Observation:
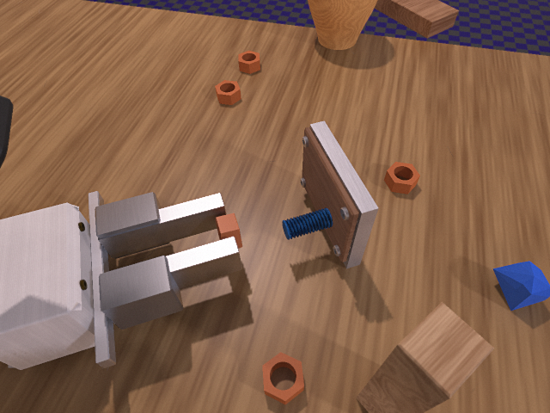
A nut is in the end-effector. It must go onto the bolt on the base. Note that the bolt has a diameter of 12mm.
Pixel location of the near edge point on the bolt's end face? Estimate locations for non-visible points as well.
(287, 229)
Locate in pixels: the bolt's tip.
(285, 230)
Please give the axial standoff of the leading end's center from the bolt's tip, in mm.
25.7 mm
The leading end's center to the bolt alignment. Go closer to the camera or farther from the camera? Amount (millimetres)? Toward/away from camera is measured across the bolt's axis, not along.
Hard to tell from this view: somewhere between 14.0 mm closer and 1.0 mm closer. A closer look or another angle would help.
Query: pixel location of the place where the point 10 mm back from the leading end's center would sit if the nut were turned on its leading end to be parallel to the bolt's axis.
(220, 235)
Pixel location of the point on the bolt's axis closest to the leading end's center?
(241, 243)
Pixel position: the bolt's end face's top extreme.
(282, 220)
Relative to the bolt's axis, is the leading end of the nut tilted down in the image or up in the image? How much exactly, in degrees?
down, 2°
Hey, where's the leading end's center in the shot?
(237, 230)
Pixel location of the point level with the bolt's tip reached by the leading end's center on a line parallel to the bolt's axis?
(280, 218)
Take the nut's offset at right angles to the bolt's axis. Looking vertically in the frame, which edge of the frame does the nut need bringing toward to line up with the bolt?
The bottom edge
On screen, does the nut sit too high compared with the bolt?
Yes
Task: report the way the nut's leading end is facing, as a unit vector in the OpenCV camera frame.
[0.95, -0.23, 0.22]
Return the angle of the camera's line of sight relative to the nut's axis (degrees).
83°
